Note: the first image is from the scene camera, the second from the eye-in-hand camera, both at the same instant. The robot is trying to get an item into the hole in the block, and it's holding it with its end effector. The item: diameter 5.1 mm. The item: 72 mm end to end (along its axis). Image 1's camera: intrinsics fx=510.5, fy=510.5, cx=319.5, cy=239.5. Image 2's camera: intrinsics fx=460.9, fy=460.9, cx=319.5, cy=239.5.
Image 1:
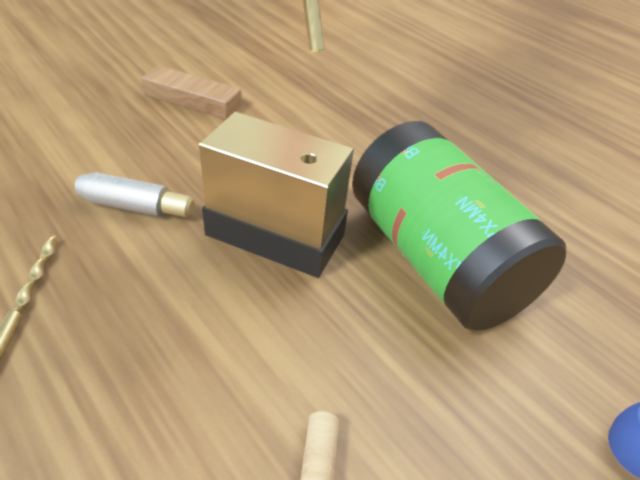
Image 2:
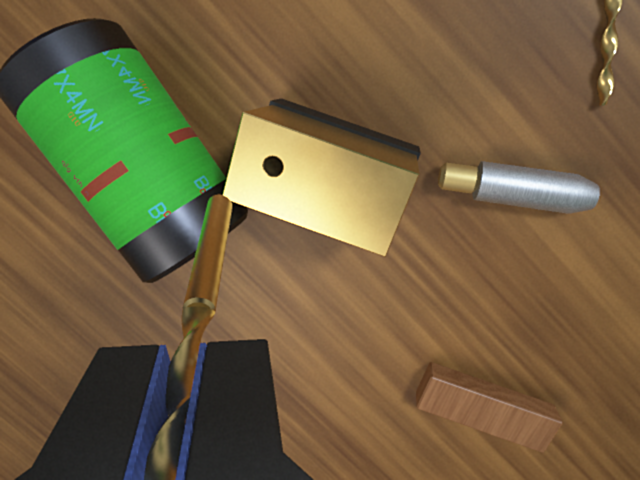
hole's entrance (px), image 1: [308, 158]
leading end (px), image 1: [317, 50]
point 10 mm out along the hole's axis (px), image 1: [310, 136]
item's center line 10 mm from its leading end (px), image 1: [312, 17]
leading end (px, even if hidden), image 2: [220, 203]
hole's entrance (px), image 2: [273, 166]
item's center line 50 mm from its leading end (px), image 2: [179, 409]
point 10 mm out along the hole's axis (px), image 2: [263, 173]
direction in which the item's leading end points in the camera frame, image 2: [-0.07, -0.59, 0.81]
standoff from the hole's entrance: 43.3 mm
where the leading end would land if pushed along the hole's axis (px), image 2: [273, 166]
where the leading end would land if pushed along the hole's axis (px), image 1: [308, 158]
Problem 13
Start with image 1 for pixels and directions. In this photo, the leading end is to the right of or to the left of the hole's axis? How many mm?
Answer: 0.0 mm
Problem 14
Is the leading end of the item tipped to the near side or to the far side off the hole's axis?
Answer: near side
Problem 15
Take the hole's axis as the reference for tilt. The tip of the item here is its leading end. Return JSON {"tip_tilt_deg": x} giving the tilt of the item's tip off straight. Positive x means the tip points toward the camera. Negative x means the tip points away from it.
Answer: {"tip_tilt_deg": 17.3}
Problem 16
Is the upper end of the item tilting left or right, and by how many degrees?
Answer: Left, 12.2 degrees
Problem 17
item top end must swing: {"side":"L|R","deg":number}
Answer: {"side":"R","deg":12.2}
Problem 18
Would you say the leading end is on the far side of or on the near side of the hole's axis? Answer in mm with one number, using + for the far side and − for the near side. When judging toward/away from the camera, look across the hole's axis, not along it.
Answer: -0.1
